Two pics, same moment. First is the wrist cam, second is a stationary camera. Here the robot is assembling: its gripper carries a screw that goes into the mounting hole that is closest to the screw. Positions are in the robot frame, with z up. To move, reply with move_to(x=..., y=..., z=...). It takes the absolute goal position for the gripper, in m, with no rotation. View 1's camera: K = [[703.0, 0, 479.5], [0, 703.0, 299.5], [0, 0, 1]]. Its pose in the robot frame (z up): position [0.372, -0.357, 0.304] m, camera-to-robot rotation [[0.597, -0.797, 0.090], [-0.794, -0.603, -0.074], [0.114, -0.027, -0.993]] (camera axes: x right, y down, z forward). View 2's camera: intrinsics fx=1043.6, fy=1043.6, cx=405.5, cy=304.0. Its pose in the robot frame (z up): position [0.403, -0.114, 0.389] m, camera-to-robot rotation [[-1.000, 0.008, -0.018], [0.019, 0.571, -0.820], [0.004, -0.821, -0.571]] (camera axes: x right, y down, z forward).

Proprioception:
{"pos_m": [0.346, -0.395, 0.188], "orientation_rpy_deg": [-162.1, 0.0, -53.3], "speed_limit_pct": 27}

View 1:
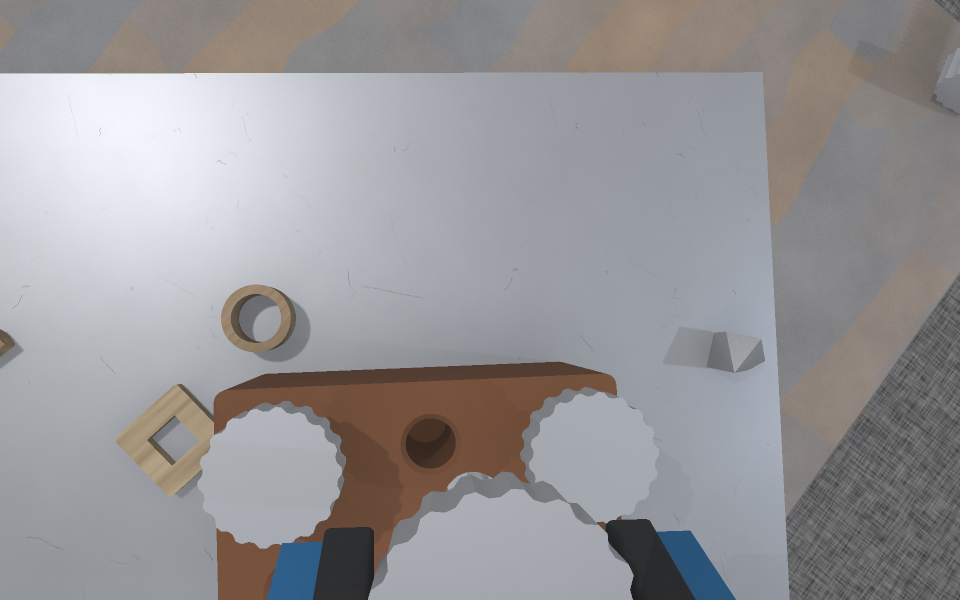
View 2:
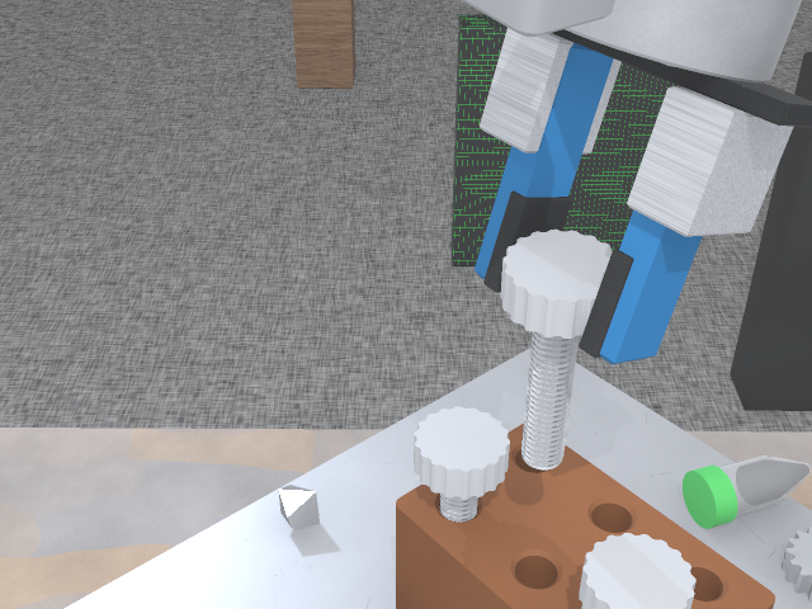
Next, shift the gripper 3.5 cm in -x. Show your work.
Now at [0.346, -0.395, 0.188]
Move by [-0.035, 0.000, 0.000]
x: 0.346 - 0.035 = 0.311
y: -0.395 + 0.000 = -0.395
z: 0.188 + 0.000 = 0.188
Final answer: move_to(x=0.311, y=-0.395, z=0.188)
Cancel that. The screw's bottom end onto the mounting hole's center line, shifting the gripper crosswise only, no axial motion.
move_to(x=0.346, y=-0.384, z=0.188)
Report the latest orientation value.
[-162.1, 0.0, -53.3]
